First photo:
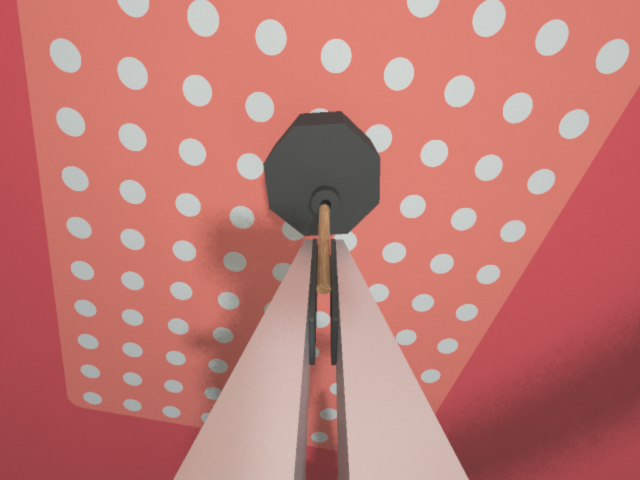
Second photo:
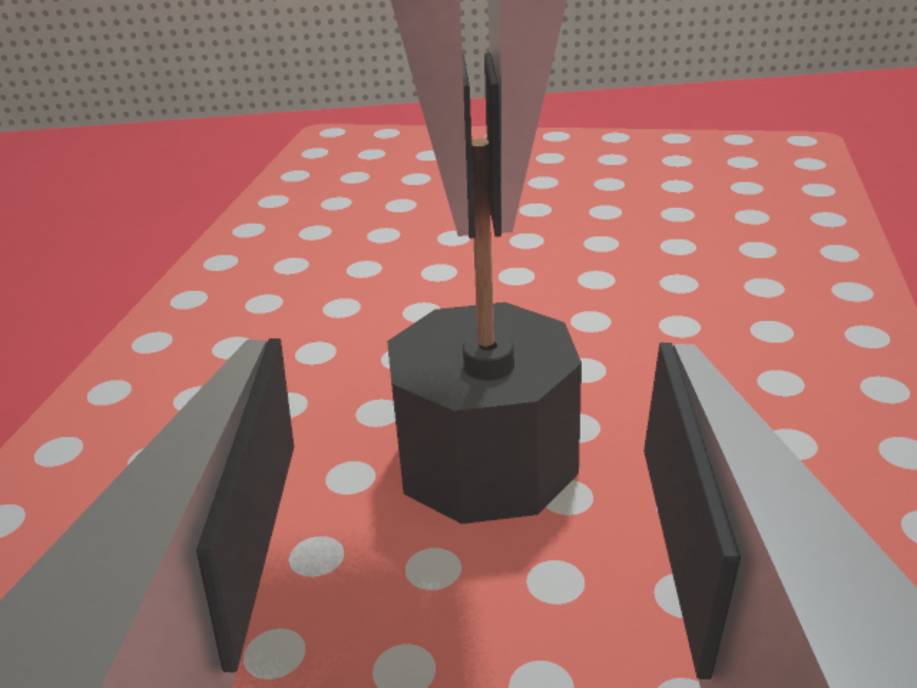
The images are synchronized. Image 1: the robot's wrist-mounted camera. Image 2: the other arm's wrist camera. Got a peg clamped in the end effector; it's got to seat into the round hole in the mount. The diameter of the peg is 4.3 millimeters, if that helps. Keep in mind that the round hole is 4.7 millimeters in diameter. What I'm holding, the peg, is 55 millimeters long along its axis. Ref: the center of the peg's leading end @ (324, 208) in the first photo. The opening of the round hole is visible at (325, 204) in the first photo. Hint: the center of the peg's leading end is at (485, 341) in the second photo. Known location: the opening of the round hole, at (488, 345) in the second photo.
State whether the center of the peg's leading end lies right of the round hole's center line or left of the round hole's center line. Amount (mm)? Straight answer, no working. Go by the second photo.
Left, 1 mm
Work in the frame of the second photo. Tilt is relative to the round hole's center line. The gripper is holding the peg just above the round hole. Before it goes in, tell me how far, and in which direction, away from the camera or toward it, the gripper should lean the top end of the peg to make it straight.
3 degrees, away from the camera
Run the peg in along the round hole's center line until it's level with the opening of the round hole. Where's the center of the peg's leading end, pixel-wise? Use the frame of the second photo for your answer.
(486, 347)
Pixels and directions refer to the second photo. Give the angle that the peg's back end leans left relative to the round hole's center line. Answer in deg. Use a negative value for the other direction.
0
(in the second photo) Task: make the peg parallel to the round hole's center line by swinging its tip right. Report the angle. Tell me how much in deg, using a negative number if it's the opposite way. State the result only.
0
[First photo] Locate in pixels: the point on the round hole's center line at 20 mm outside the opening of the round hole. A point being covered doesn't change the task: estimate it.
(325, 224)
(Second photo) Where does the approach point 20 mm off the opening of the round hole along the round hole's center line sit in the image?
(485, 277)
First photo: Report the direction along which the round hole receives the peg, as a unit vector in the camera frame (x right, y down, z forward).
[0.02, -0.46, 0.89]
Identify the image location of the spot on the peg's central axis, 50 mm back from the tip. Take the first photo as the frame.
(323, 279)
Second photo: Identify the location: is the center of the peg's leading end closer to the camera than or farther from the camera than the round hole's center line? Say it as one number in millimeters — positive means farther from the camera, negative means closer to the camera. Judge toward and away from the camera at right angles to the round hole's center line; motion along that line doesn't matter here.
-1
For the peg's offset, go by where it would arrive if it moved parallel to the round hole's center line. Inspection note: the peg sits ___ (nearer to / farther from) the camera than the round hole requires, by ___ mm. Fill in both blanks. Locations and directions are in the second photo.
Nearer to, 1 mm
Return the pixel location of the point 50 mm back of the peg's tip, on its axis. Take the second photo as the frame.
(479, 161)
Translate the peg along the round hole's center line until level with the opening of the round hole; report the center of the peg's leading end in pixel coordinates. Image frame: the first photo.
(324, 207)
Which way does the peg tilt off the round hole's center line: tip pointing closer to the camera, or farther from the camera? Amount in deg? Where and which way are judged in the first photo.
Closer, 3°
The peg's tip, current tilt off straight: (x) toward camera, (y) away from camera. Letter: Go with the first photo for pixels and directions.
x
